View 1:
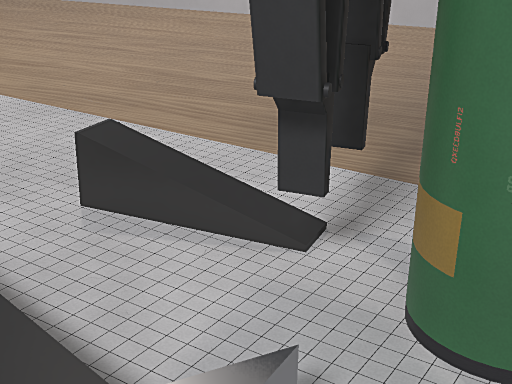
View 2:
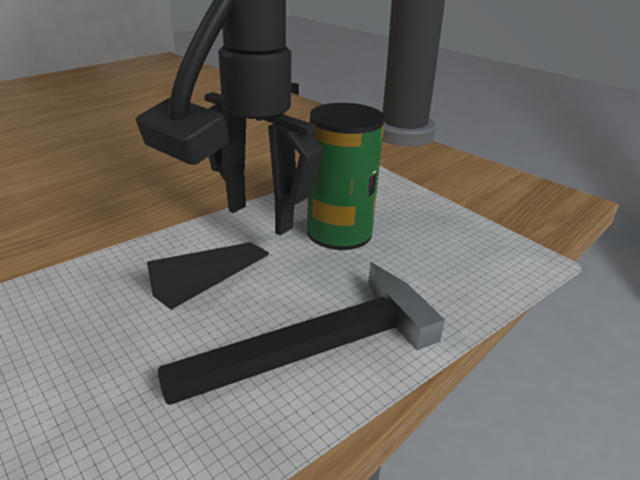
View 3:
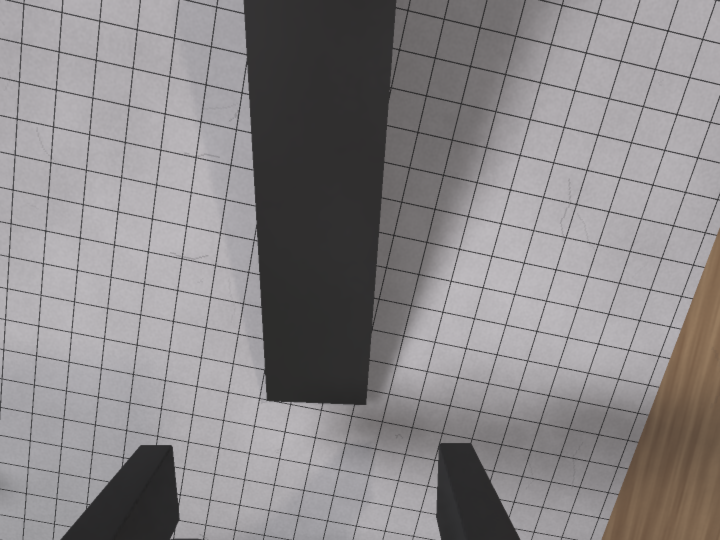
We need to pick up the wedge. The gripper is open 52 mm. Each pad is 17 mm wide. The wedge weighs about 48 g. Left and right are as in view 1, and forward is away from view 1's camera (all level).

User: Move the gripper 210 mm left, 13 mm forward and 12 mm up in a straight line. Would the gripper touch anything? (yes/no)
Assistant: no
